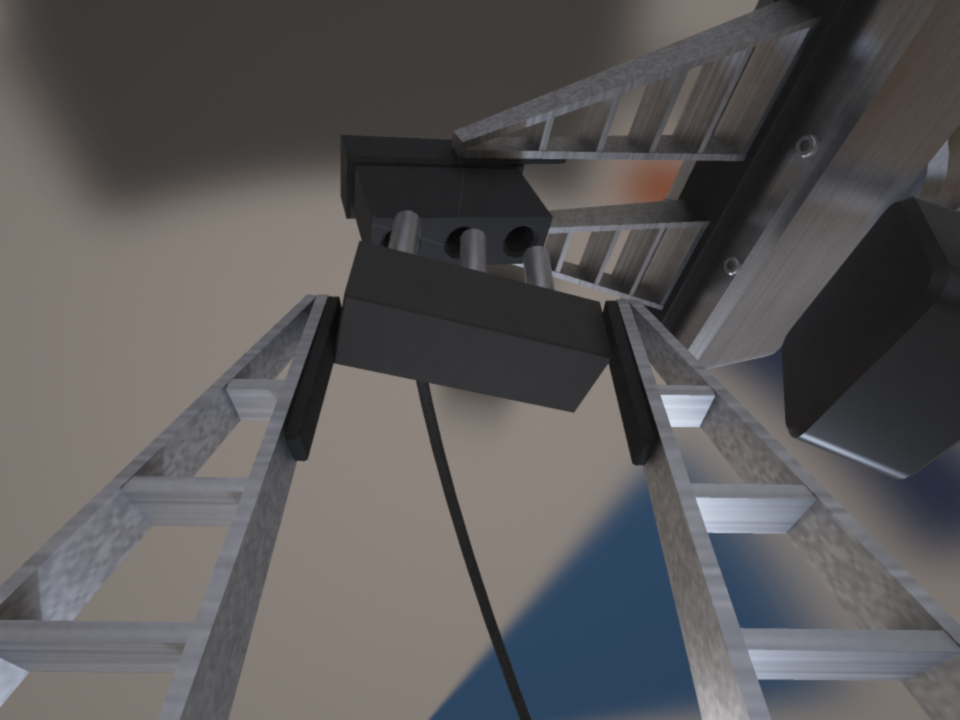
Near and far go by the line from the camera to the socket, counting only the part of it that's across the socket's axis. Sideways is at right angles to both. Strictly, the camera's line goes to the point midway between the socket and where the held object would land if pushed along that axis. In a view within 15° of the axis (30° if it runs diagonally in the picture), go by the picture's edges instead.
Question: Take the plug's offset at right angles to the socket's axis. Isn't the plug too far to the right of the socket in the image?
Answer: Yes

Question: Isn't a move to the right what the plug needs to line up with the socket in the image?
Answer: No

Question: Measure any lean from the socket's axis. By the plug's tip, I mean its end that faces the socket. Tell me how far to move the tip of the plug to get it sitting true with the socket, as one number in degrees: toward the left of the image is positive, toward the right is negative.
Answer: 15.2°

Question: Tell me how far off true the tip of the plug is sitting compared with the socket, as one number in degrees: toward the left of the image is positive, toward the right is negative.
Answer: -15.2°

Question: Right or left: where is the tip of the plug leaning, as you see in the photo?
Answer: right

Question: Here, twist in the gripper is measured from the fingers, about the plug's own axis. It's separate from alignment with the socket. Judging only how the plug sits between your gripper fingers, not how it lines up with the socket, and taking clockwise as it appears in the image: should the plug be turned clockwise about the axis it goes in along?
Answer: No

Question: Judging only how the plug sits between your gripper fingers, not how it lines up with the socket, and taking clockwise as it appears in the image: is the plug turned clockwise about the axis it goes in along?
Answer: Yes

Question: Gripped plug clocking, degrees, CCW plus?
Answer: -16.2°

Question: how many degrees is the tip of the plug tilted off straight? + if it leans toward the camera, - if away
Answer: -9.2°

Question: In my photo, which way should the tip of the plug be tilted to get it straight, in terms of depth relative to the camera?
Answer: Toward the camera

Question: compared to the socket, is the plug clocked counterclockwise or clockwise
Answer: clockwise

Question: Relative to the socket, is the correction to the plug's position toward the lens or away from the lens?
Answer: Away from the lens

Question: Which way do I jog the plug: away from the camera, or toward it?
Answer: away
